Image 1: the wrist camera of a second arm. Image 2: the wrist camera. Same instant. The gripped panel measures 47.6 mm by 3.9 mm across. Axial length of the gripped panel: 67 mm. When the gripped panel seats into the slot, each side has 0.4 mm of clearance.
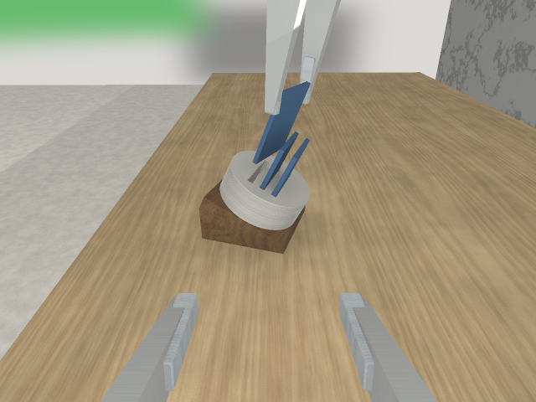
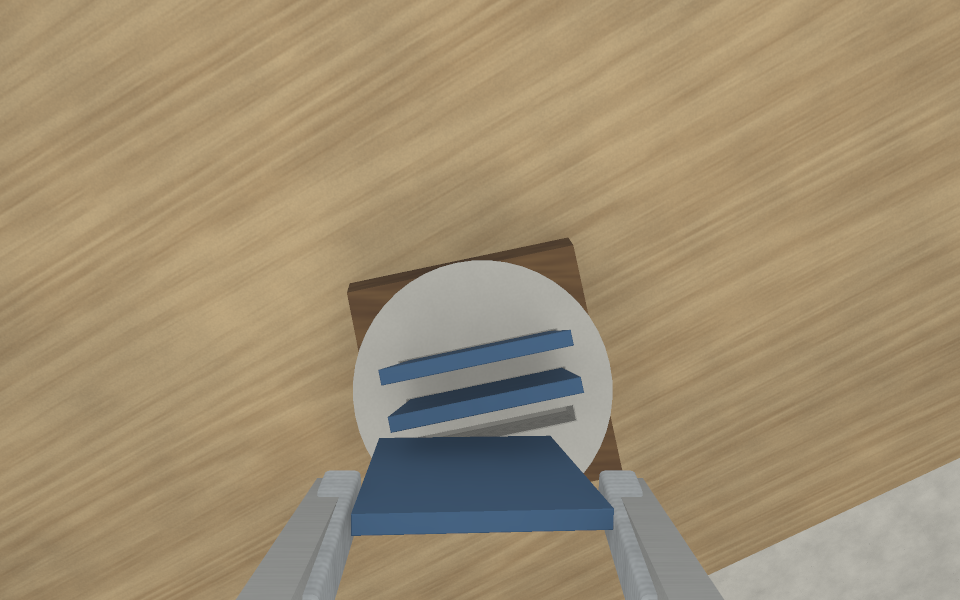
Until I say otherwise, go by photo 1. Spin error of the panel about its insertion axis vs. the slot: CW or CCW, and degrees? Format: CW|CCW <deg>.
CW 12
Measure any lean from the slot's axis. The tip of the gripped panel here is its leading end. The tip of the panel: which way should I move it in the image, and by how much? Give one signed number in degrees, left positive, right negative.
5°
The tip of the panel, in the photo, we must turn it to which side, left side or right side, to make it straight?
left
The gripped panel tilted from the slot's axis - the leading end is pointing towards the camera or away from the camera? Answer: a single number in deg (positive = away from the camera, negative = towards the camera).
+4
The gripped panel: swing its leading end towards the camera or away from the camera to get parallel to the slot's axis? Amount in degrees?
4° towards
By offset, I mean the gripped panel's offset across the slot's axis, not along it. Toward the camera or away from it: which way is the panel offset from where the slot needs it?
Away
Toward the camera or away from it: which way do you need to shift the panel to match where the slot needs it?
Toward
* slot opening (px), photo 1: (259, 170)
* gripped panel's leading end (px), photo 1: (268, 154)
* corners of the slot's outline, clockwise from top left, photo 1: (265, 159), (269, 162), (252, 183), (247, 180)
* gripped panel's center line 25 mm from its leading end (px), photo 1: (277, 131)
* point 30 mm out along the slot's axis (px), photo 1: (273, 143)
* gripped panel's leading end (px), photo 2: (465, 443)
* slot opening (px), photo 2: (495, 429)
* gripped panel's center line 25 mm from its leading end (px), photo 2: (470, 465)
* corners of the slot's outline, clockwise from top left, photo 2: (414, 438), (572, 405), (576, 420), (417, 453)
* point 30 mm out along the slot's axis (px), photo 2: (495, 445)
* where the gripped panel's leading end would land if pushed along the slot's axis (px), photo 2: (467, 436)
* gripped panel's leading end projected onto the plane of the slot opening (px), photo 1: (262, 166)
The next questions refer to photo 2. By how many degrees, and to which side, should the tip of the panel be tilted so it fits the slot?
5° to the right
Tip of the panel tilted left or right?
Left
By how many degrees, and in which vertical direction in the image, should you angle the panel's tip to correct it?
3° down
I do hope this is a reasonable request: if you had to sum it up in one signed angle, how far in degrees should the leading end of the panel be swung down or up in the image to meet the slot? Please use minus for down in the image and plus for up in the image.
-3°
